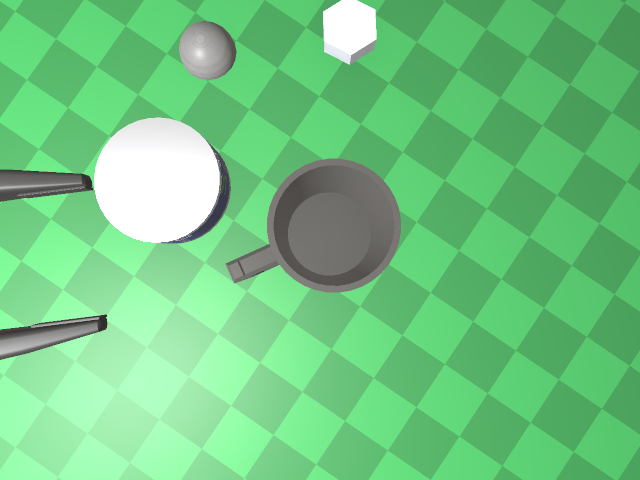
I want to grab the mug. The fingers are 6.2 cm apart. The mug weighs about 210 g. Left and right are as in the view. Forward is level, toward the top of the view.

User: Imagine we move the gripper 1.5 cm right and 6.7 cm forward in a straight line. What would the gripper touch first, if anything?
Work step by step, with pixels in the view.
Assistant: Path of the gripper's tip: [96, 252] to [129, 116]
Height above the table: 11.1 cm to 11.1 cm
Nothing is in the way.
Answer: Nothing
